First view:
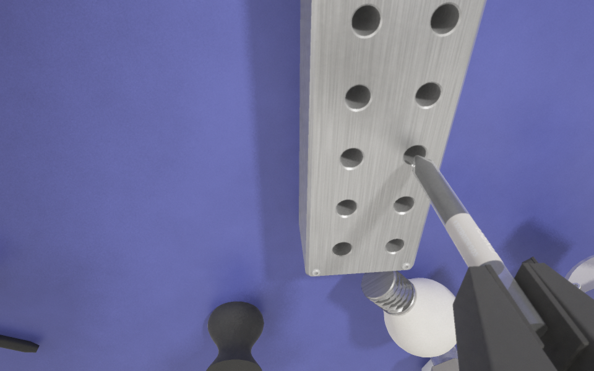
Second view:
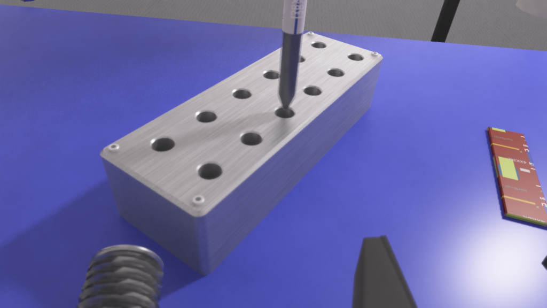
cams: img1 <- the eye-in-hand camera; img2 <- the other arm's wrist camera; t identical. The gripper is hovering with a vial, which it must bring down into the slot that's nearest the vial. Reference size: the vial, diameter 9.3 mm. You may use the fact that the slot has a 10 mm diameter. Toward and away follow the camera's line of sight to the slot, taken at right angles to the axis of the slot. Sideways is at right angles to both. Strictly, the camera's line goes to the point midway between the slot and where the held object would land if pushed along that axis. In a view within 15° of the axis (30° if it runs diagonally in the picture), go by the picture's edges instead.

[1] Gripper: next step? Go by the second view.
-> It's lined up and straight, so slide it straight in.
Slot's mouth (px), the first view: (415,156)
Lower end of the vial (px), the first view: (416,157)
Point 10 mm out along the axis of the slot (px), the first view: (423,168)
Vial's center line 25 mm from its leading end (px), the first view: (439,193)
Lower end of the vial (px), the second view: (285,109)
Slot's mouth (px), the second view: (284,111)
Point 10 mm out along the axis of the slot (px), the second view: (286,95)
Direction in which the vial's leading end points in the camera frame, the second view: [-0.06, 0.75, 0.66]
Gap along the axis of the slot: 1.5 mm
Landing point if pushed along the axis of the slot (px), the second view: (285,111)
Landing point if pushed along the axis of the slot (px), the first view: (415,155)
